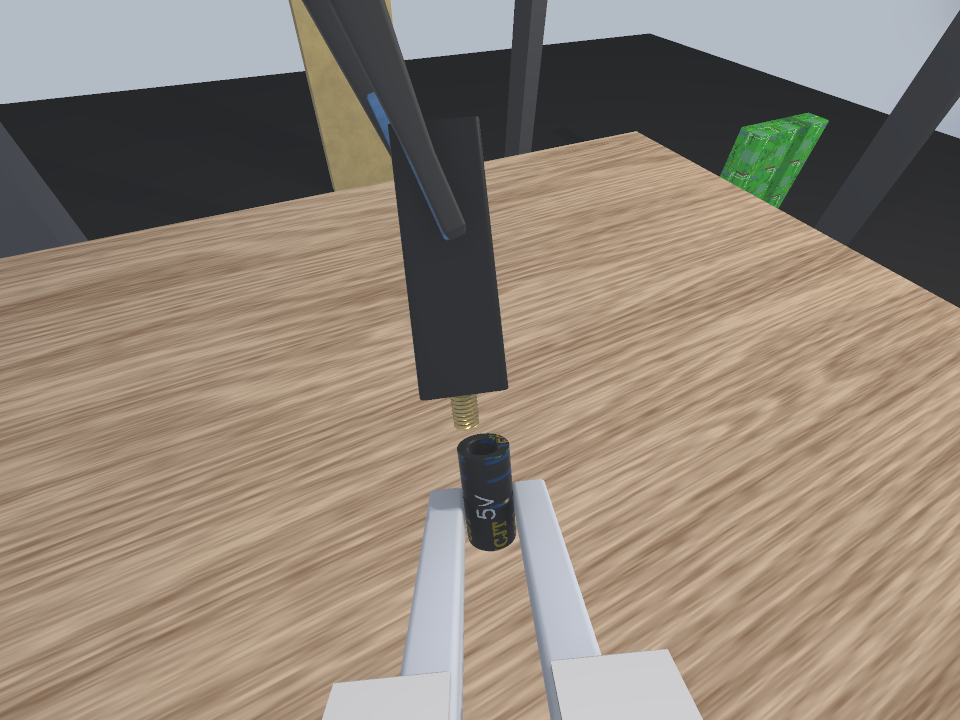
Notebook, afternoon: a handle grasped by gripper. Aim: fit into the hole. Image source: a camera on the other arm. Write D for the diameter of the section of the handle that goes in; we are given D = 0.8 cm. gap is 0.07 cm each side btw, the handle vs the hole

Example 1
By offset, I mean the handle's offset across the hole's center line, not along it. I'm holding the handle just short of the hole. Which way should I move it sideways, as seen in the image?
Right.
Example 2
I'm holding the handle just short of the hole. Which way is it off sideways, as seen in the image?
Left.
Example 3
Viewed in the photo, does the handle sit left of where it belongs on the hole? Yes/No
Yes
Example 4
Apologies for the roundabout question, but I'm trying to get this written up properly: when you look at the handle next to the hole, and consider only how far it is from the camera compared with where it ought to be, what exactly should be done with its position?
Move it closer to the camera
